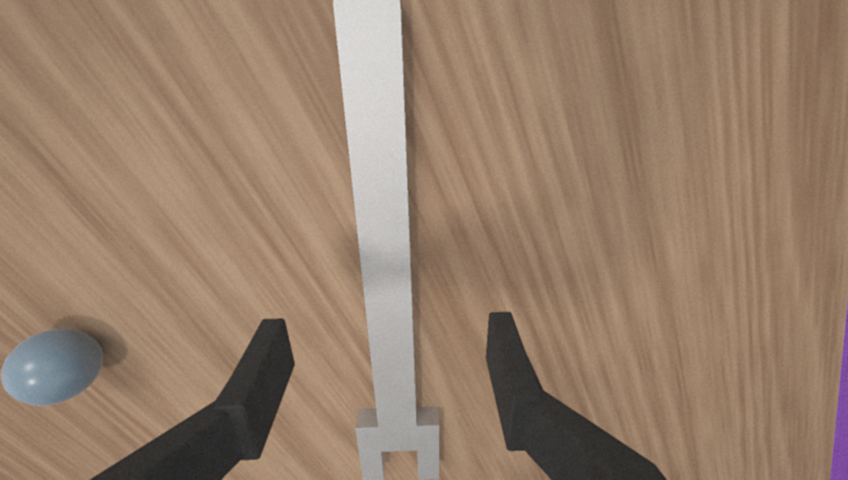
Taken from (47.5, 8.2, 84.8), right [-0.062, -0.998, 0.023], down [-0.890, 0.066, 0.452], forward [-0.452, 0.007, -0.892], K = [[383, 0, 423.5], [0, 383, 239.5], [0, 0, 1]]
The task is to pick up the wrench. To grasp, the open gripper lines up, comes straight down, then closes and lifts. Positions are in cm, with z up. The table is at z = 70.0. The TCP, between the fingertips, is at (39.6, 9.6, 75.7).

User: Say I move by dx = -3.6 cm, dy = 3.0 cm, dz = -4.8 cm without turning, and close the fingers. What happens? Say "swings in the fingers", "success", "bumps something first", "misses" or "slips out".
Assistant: bumps something first

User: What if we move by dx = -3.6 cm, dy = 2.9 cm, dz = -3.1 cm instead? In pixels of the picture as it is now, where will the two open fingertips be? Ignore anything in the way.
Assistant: (262, 361) and (404, 357)

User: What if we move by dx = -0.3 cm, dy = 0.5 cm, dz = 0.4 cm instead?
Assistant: (272, 359) and (471, 353)
